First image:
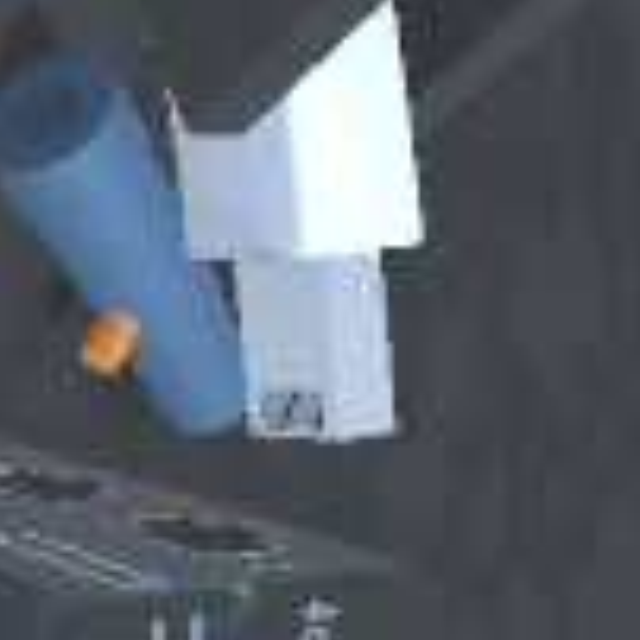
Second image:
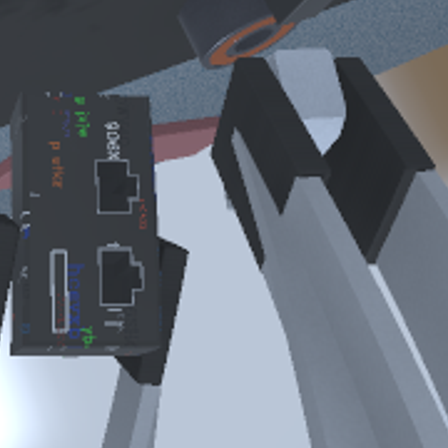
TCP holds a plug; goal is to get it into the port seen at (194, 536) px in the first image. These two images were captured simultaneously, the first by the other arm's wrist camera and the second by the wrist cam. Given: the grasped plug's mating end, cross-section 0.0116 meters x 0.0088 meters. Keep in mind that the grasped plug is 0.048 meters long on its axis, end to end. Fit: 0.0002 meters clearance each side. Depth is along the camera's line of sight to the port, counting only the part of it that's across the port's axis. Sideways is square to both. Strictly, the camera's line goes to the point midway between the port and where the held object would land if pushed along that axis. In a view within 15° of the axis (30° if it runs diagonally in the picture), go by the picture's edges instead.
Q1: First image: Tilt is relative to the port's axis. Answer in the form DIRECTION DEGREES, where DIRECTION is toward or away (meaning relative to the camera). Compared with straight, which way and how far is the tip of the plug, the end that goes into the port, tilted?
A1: toward 2.3
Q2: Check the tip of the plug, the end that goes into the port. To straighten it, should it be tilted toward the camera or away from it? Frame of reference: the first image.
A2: Away from it
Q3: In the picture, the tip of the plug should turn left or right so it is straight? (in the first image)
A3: left
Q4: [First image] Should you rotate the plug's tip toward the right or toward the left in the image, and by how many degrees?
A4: Toward the left, 6.4°
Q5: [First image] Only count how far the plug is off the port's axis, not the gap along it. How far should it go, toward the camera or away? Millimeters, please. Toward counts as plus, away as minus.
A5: +34 mm
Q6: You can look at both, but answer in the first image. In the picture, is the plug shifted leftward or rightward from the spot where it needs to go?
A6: It's shifted rightward.
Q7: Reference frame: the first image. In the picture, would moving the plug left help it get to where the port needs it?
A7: Yes
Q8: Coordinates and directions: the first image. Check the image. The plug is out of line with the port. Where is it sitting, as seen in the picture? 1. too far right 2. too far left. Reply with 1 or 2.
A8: 1
